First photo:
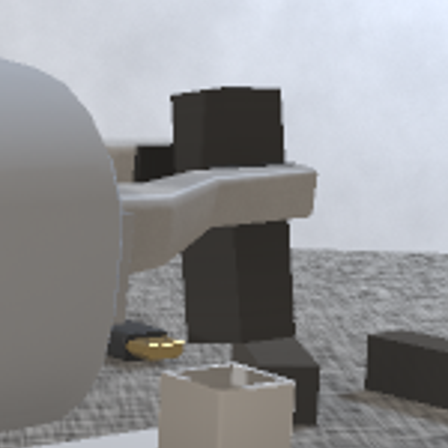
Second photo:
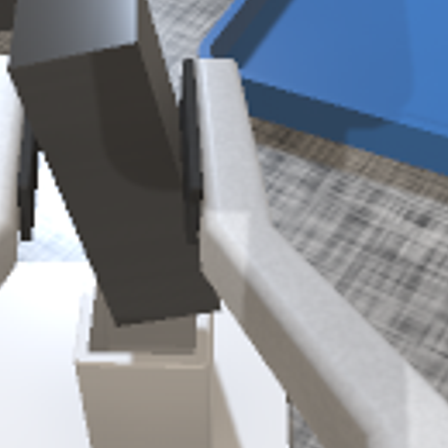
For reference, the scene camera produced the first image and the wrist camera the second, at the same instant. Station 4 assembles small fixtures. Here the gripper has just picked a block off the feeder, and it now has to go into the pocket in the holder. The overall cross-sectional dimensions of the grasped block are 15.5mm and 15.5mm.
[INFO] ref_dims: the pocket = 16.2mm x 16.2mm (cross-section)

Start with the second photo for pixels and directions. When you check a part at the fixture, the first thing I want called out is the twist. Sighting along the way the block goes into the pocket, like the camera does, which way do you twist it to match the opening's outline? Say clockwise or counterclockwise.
clockwise

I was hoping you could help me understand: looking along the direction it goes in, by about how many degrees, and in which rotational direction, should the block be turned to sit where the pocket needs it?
4° clockwise

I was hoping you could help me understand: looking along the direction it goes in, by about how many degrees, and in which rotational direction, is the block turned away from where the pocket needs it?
4° counterclockwise

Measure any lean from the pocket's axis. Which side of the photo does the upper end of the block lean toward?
The left.

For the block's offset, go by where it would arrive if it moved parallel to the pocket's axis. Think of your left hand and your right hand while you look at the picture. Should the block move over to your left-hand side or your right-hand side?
It should move over to the left-hand side.

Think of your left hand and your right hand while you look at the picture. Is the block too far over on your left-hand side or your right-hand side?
It's too far over on the right-hand side.

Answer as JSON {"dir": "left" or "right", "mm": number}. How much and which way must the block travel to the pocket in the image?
{"dir": "left", "mm": 4}
